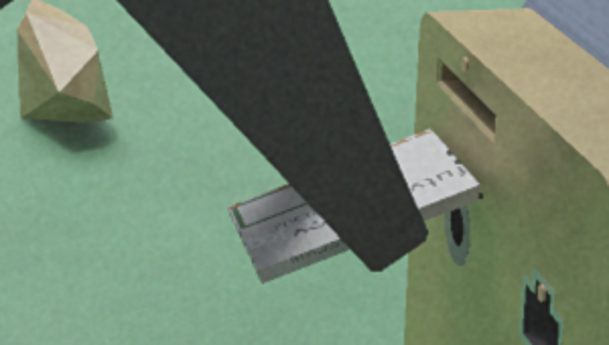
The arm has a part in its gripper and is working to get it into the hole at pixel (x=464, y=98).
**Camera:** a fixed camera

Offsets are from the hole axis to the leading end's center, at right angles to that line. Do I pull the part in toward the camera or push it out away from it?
Pull it in toward the camera, 3.0 mm.
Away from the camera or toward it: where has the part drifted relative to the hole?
Away from it
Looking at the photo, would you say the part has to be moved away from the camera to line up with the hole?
No
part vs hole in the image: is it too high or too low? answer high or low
low
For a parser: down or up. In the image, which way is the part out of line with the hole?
down
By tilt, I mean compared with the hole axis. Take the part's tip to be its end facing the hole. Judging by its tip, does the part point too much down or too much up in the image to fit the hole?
up
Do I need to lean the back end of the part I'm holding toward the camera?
Yes.
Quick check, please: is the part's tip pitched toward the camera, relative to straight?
Yes
